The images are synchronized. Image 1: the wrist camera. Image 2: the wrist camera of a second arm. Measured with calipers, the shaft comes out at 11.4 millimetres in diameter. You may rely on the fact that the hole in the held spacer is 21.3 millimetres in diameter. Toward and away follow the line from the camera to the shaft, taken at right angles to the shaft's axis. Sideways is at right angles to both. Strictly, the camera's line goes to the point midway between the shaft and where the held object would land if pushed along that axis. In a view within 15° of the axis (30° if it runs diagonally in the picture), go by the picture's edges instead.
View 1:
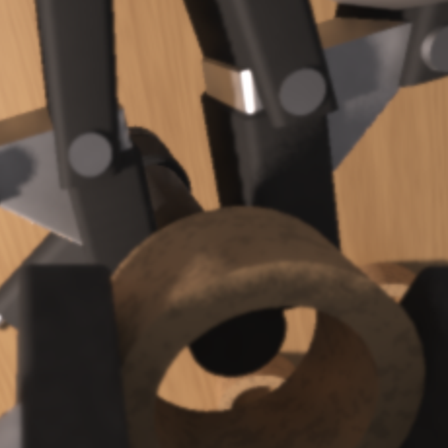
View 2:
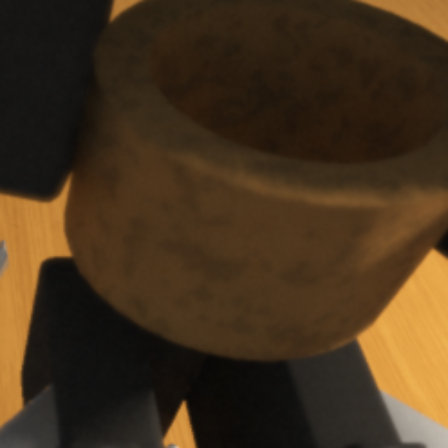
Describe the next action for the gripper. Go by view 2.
It's lined up and straight, so push it straight on.
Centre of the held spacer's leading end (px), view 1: (221, 331)
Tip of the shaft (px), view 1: (237, 335)
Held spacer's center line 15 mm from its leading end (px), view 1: (261, 400)
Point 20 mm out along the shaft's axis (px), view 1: (297, 432)
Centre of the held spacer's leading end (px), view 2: (221, 235)
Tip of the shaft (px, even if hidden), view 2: (200, 229)
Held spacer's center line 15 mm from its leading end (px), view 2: (284, 92)
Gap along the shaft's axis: 0.2 mm
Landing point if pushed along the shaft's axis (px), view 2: (221, 236)
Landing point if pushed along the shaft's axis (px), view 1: (221, 331)
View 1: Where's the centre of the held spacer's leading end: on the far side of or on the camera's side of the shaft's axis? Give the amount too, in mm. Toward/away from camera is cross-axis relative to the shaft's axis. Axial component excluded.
Camera's side, 1.5 mm
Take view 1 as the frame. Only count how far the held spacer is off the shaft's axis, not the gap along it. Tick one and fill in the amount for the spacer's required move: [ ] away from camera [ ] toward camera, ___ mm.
Away from camera, 1.5 mm
